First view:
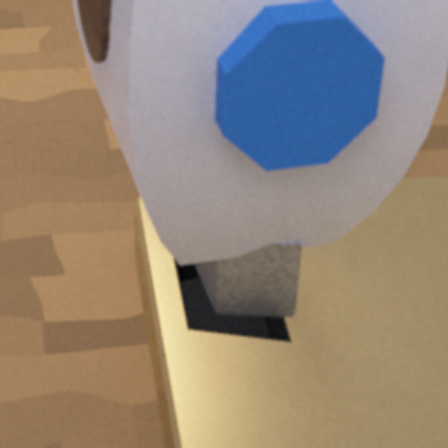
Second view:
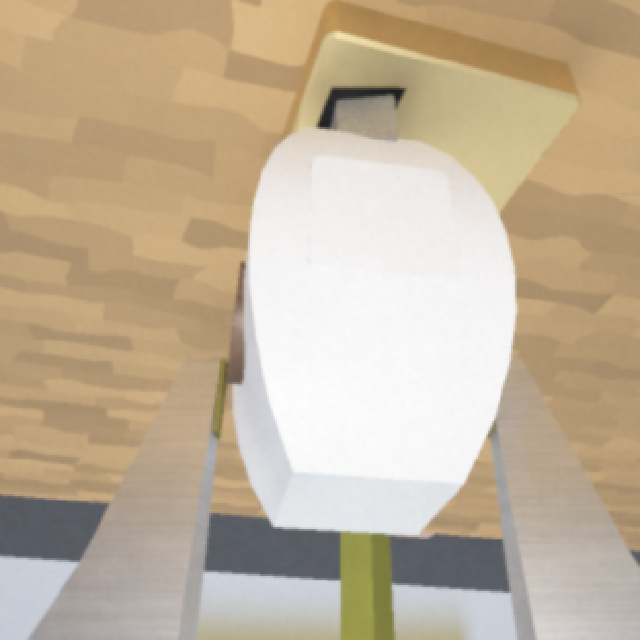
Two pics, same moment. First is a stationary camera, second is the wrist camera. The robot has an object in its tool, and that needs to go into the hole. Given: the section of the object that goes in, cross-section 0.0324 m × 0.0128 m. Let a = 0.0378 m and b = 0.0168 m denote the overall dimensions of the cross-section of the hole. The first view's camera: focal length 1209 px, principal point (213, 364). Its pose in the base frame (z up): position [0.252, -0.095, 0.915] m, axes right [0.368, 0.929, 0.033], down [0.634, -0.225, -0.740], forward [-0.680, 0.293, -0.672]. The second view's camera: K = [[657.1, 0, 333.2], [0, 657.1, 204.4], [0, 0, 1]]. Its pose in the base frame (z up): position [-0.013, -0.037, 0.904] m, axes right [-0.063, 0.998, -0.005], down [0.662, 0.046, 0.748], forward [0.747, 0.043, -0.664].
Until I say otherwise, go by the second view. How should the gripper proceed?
Twist the object 7° clockwise, as seen from its back end. Move the object 1.4 mm left. Then guide it straight in.
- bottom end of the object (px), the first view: (231, 268)
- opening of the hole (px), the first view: (224, 275)
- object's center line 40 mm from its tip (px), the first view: (242, 61)
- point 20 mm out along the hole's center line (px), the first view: (229, 180)
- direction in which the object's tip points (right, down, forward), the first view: [-0.03, 0.75, 0.67]
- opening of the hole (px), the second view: (347, 137)
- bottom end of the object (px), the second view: (353, 139)
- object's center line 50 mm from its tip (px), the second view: (357, 311)
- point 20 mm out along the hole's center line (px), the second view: (348, 196)
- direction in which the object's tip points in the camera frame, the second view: [0.00, -0.74, 0.67]
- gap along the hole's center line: 1.1 mm
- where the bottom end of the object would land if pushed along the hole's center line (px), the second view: (353, 136)
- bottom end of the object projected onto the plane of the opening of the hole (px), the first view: (231, 273)
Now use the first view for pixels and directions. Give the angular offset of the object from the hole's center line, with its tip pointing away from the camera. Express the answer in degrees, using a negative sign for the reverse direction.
0
